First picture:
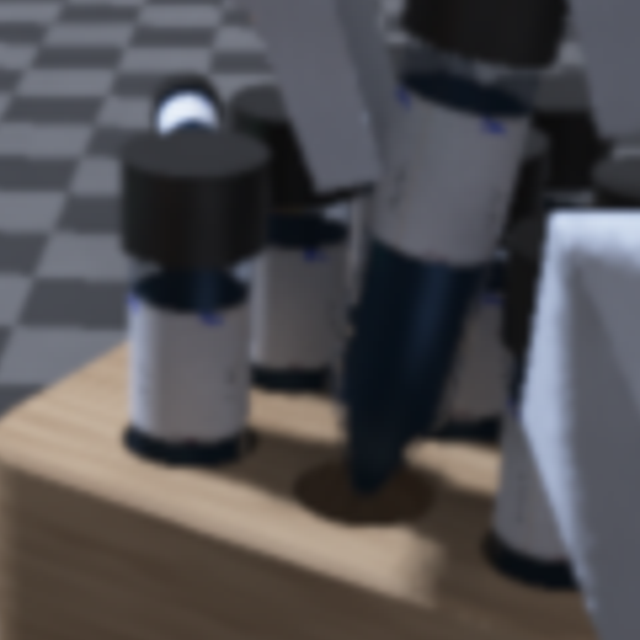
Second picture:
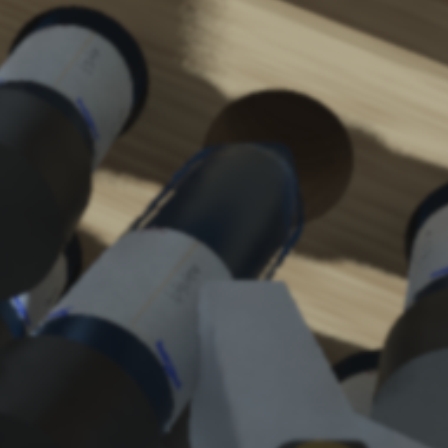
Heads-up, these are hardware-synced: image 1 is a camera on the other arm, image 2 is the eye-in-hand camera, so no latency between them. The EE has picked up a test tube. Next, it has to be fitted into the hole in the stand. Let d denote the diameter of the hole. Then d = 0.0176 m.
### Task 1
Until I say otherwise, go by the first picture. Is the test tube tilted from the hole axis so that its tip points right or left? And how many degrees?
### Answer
10° left
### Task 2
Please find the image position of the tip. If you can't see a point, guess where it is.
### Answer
(363, 491)
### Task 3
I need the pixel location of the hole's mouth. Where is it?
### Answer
(364, 493)
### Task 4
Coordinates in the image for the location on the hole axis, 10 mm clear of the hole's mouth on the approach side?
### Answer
(369, 419)
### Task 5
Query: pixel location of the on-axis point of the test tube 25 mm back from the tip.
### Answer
(412, 307)
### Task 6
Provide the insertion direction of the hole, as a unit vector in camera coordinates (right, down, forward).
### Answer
[0.03, 0.90, 0.43]
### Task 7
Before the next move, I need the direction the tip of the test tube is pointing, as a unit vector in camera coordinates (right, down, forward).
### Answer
[-0.14, 0.88, 0.45]
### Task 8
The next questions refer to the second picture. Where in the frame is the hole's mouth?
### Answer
(276, 159)
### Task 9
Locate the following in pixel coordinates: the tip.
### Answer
(277, 157)
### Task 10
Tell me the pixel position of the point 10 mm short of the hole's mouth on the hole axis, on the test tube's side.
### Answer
(263, 196)
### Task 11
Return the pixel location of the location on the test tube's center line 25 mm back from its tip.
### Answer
(200, 255)
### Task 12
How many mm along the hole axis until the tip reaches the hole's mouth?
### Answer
0.5 mm
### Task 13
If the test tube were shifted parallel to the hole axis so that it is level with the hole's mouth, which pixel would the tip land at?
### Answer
(277, 155)
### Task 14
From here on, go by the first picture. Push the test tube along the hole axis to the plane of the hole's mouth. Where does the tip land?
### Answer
(363, 495)
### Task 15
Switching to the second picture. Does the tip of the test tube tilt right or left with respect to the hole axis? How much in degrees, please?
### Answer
9° right
